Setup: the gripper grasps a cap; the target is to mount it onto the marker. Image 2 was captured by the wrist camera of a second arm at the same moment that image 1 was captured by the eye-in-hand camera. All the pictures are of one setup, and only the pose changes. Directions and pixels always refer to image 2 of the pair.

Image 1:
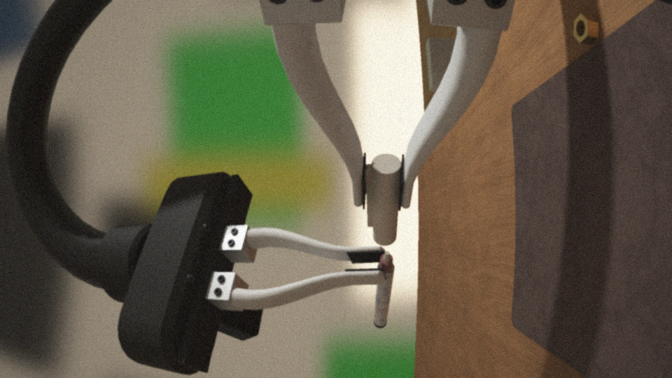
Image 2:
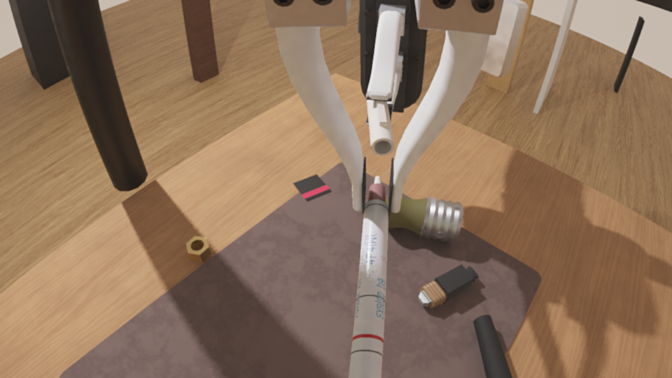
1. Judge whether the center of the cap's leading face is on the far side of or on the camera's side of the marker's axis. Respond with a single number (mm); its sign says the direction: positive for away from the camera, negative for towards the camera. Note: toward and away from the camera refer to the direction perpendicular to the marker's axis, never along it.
-2
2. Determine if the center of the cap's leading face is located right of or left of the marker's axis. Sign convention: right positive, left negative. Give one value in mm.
+2
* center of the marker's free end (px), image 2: (377, 178)
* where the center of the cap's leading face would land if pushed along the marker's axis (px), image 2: (381, 174)
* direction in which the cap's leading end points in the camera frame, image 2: [-0.01, 0.72, -0.69]

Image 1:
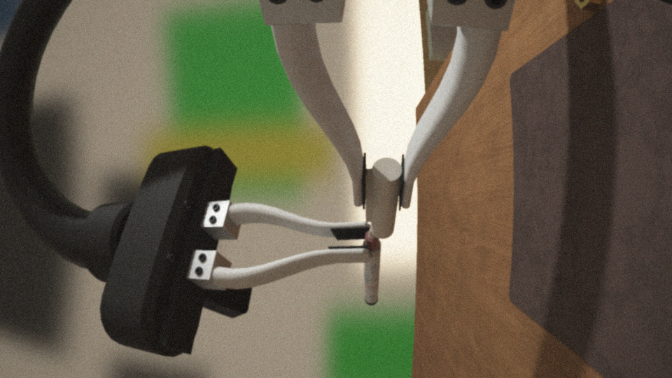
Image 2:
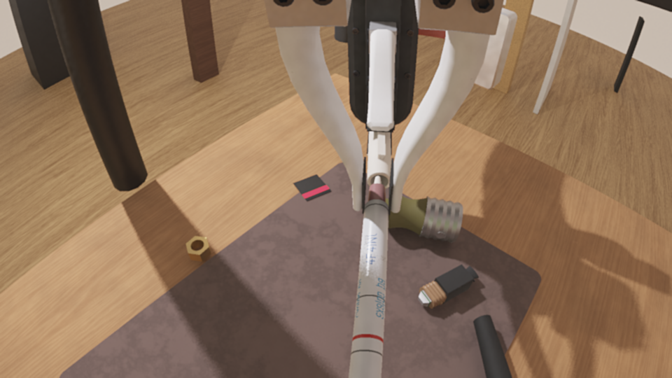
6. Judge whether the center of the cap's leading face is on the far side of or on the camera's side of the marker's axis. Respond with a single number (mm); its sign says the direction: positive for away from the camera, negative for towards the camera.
+5
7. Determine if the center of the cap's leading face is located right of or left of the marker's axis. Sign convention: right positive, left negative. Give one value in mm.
+1
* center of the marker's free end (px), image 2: (377, 178)
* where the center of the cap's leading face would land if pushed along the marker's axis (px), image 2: (379, 186)
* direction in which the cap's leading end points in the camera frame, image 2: [-0.09, 0.69, -0.71]

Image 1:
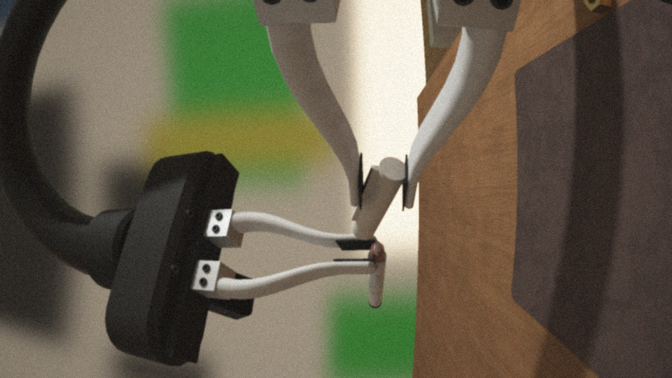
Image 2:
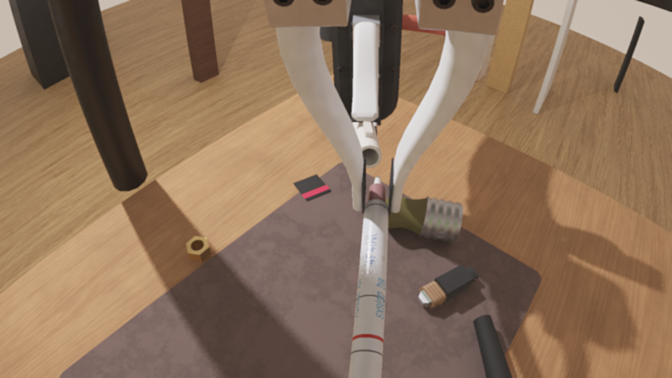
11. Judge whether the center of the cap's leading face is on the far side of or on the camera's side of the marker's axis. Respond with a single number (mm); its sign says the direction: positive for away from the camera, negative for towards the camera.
-7
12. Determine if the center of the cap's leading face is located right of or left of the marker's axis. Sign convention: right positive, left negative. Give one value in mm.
-4
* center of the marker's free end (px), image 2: (377, 178)
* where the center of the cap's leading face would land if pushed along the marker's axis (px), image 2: (368, 165)
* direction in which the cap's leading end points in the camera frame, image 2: [0.00, 0.49, -0.87]

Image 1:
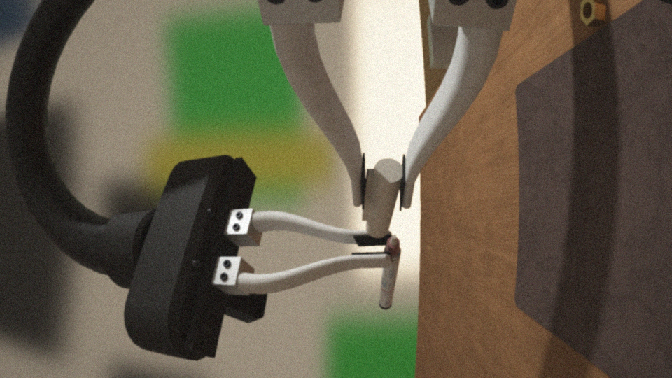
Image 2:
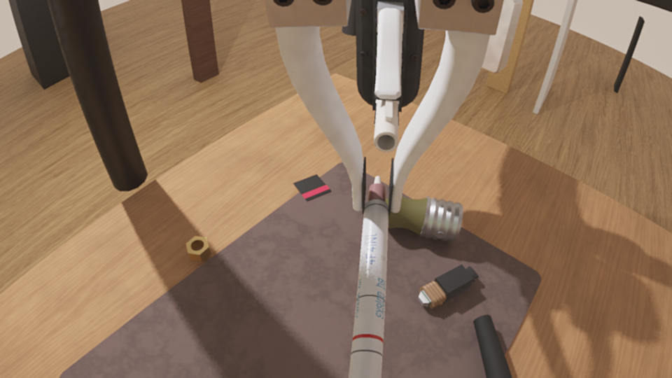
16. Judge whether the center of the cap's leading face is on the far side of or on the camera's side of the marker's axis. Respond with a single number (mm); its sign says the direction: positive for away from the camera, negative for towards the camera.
-8
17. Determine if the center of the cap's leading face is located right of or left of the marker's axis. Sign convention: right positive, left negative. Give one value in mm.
+3
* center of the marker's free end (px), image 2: (377, 178)
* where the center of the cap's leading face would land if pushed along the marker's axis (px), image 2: (385, 163)
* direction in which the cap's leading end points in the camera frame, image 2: [-0.13, 0.64, -0.75]
